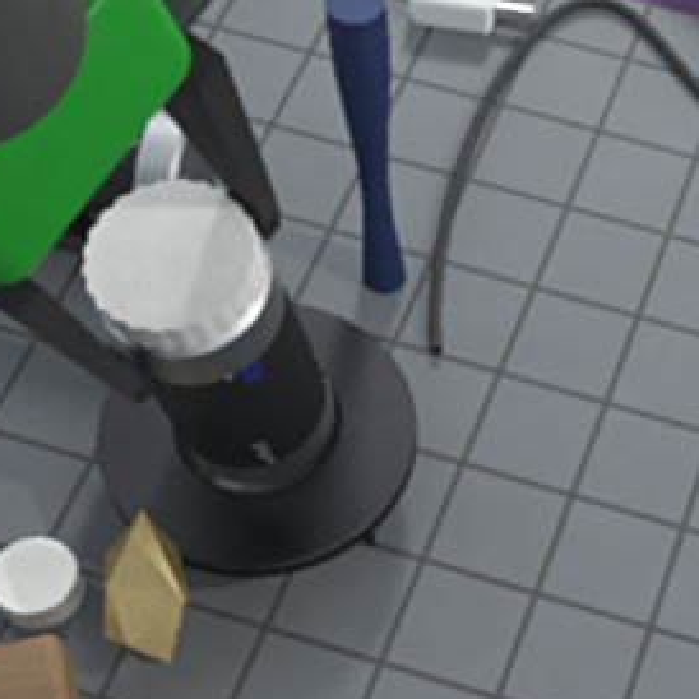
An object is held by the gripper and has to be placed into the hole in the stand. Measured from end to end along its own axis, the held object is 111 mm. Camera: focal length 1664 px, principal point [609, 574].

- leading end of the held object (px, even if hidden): [259, 416]
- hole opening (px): [257, 421]
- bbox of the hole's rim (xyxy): [177, 356, 336, 489]
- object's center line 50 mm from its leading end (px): [223, 350]
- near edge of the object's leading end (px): [275, 477]
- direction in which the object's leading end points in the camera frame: [0.04, 0.34, 0.94]
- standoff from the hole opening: 6.2 mm
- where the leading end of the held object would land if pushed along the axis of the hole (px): [262, 425]
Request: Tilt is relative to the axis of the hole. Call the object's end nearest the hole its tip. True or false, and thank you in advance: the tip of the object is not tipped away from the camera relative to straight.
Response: False
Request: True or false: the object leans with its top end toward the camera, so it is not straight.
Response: True
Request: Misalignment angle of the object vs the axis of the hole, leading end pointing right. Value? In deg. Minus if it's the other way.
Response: 8
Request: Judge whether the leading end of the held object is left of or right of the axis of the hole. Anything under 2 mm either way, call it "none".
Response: none
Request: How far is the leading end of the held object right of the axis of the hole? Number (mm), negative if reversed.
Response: 1.3
